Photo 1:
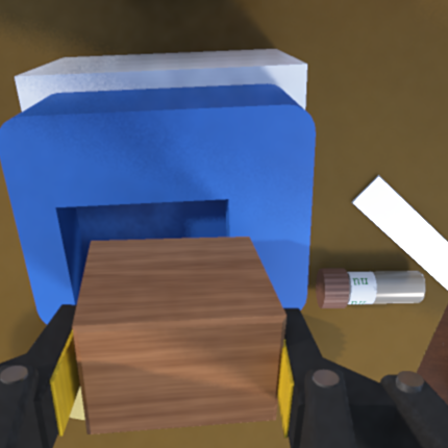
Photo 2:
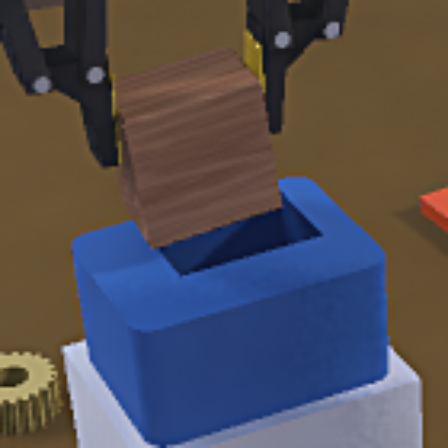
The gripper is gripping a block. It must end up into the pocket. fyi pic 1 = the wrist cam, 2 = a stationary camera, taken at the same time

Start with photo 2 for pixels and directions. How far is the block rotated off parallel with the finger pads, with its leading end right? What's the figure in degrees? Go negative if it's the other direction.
7.0
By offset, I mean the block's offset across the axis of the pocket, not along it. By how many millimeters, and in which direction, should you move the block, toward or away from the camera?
2 mm toward the camera
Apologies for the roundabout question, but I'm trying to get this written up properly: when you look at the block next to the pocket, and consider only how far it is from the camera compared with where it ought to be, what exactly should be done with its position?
Move it closer to the camera
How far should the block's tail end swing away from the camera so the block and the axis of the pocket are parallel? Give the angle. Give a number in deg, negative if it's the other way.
1.5
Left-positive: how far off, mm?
8 mm
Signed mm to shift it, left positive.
-8 mm
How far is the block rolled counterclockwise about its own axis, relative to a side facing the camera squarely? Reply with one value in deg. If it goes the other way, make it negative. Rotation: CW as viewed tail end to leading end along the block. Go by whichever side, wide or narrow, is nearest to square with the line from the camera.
12.9
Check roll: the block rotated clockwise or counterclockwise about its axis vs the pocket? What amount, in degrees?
3.5° clockwise
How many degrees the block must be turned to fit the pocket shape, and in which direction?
3.5° counterclockwise
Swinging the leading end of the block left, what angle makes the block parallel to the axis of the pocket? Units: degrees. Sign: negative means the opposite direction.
4.8
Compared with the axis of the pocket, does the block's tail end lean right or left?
left
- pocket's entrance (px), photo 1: (148, 258)
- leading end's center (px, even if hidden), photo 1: (172, 283)
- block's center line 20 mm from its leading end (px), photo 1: (177, 322)
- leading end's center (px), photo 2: (203, 209)
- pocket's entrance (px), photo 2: (231, 232)
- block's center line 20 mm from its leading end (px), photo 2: (191, 150)
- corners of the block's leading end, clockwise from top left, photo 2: (129, 211), (249, 172), (278, 208), (154, 249)
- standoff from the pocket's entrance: 7 mm
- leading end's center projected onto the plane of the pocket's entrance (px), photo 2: (205, 231)
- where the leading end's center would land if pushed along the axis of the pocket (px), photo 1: (173, 271)
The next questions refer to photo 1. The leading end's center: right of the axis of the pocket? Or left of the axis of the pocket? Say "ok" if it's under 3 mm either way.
right
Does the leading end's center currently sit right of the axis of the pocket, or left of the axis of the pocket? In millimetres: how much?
7 mm right
